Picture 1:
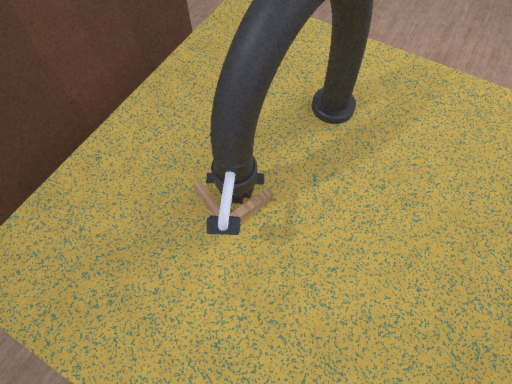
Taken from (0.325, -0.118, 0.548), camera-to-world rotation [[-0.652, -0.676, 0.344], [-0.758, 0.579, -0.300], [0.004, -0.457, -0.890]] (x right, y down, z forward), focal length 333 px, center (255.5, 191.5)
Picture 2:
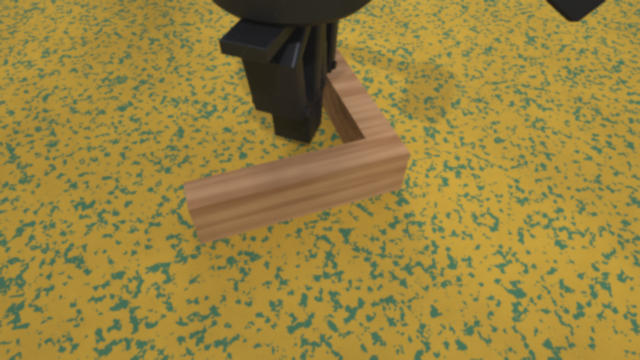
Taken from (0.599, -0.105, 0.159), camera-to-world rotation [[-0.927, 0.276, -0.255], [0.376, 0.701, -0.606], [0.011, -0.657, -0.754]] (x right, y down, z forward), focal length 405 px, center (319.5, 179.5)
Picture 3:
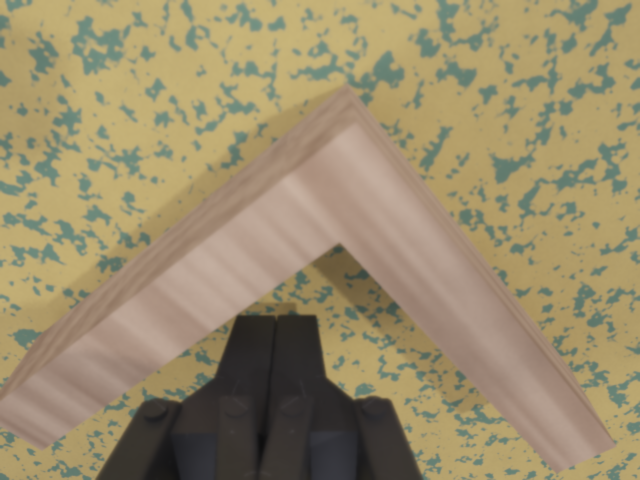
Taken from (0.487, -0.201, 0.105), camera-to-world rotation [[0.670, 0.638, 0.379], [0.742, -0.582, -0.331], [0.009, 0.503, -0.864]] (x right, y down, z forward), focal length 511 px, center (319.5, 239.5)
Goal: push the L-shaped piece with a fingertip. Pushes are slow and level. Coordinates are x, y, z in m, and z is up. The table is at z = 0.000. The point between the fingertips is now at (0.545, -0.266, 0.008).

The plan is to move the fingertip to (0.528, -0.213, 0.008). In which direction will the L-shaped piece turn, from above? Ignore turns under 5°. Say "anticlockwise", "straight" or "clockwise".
straight

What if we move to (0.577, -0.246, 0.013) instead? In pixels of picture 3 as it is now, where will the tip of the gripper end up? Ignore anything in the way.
(422, 389)
